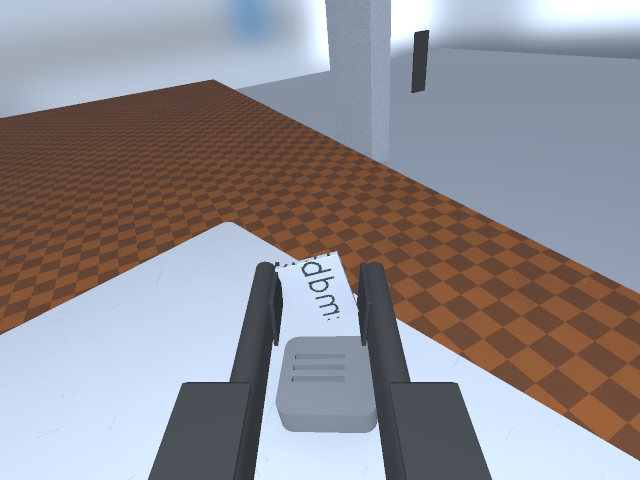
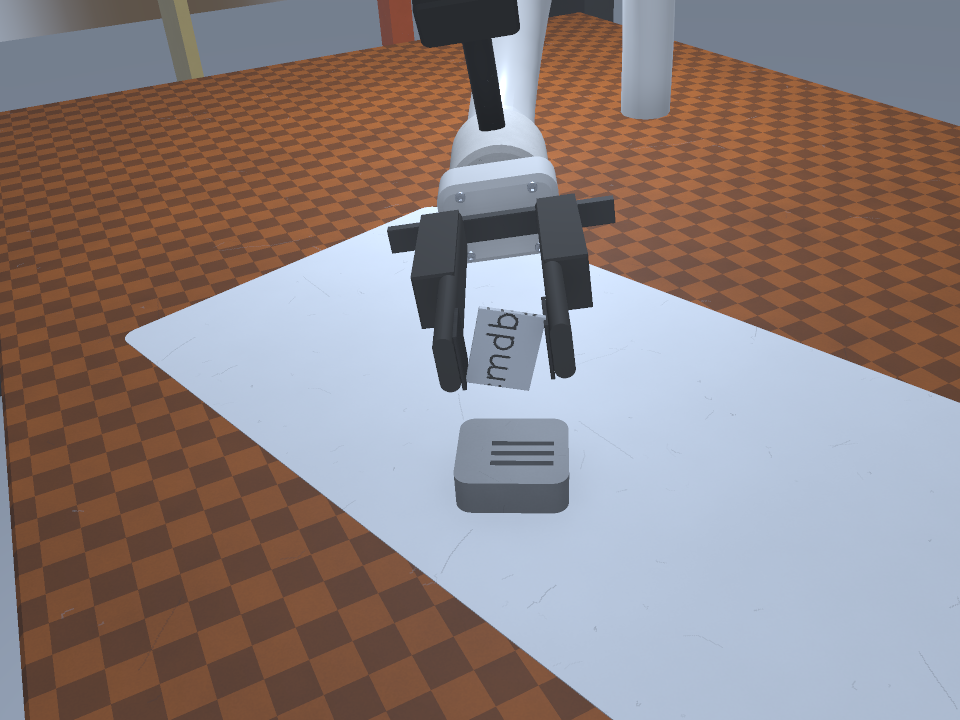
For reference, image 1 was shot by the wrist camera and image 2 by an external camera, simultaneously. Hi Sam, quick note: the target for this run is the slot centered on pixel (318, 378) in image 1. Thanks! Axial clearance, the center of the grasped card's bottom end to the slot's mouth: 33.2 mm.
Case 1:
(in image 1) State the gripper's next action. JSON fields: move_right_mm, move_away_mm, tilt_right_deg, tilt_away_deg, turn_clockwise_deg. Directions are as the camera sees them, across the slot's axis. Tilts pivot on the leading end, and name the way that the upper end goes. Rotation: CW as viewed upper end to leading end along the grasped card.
{"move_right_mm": -9.5, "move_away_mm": -5.2, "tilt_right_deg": 12, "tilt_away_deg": -1, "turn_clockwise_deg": 4}
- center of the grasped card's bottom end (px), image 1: (331, 317)
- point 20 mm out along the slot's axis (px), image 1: (313, 351)
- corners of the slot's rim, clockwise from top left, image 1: (292, 376), (345, 376), (345, 381), (291, 381)
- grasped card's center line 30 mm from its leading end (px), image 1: (307, 264)
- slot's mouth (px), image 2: (522, 443)
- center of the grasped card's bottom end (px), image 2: (497, 385)
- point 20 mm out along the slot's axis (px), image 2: (521, 403)
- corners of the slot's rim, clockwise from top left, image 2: (492, 441), (553, 441), (553, 445), (491, 445)
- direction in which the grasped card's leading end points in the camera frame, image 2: [-0.16, 0.83, 0.54]
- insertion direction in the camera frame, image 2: [0.05, 0.84, 0.55]
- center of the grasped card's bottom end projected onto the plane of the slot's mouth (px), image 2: (500, 454)
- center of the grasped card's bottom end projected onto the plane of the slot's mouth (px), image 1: (336, 365)
